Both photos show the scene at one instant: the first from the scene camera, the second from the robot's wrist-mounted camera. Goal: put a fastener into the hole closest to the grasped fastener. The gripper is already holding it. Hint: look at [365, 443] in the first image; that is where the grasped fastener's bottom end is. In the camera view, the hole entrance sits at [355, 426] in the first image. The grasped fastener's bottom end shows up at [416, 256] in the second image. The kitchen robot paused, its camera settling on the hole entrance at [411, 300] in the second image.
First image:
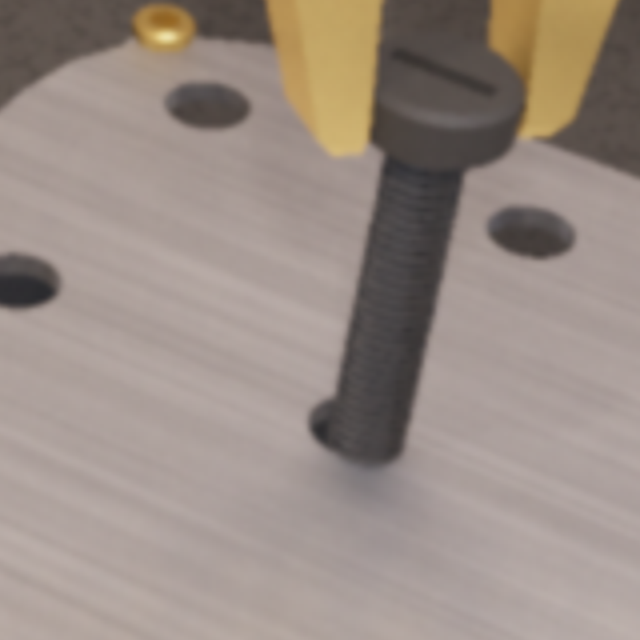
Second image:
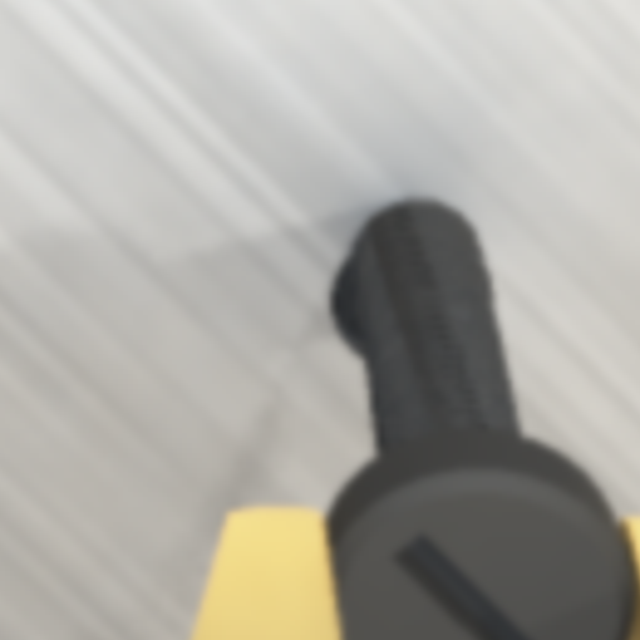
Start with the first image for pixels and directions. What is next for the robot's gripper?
Swing the fastener's back end 2.4 degrees left, pivoting on its tip. Move the fastener 0.9 mm left and 2.1 mm away from the camera. Then guide it straight in.
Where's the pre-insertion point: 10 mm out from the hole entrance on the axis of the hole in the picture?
[372, 320]
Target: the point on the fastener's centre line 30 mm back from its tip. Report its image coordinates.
[437, 105]
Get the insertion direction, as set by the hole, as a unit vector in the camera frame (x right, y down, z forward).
[-0.05, 0.75, 0.66]
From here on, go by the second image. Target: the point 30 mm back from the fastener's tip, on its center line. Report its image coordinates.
[472, 580]
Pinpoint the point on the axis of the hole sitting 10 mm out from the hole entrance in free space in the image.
[438, 398]
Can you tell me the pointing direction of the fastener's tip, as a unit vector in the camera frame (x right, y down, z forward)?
[0.13, -0.35, 0.93]
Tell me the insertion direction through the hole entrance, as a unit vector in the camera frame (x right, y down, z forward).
[0.09, -0.35, 0.93]
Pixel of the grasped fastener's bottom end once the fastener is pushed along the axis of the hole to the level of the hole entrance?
[415, 253]
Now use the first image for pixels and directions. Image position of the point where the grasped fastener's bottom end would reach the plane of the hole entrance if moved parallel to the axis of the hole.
[364, 445]
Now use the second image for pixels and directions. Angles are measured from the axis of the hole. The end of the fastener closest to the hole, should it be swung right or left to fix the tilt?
It should be swung left.
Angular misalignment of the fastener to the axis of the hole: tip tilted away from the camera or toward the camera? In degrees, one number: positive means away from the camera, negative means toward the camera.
0.9
